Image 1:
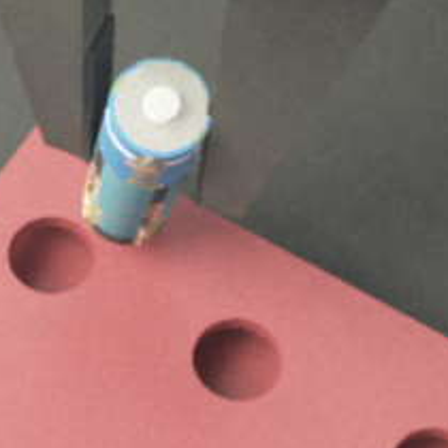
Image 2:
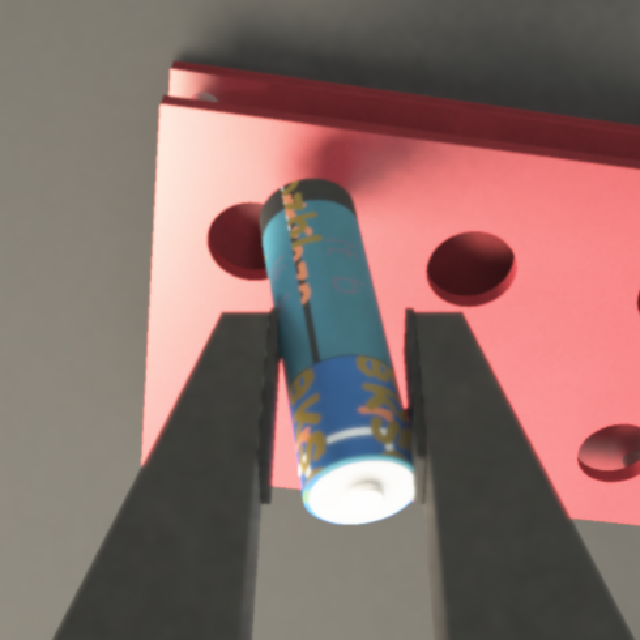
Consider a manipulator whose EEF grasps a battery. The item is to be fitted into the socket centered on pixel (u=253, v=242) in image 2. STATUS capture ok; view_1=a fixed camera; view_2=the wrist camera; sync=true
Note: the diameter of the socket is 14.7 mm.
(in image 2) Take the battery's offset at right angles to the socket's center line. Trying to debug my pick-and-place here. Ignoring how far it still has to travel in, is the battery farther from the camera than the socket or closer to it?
Closer
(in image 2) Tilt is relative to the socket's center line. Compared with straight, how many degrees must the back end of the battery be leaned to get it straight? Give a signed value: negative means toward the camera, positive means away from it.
-10.6°
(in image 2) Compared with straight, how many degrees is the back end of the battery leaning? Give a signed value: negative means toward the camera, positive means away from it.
+10.6°
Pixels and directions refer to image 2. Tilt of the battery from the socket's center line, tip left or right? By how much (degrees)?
left, 9.9 deg
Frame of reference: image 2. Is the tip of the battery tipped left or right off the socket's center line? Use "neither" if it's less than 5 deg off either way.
left
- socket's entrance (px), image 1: [51, 254]
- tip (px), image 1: [125, 203]
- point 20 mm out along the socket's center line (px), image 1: [51, 195]
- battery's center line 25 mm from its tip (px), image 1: [141, 159]
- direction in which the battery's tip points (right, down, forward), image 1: [-0.03, 0.25, 0.97]
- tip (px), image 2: [307, 214]
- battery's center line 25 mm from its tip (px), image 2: [332, 338]
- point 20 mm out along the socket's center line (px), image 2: [244, 315]
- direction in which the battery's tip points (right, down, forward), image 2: [-0.15, -0.76, 0.64]
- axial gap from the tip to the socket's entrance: 0.0079 m
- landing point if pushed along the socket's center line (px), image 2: [308, 188]
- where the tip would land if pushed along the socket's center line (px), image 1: [123, 226]
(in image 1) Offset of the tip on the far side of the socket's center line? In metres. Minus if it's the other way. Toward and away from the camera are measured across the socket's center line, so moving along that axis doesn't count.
0.0058
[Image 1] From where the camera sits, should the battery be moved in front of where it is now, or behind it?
in front
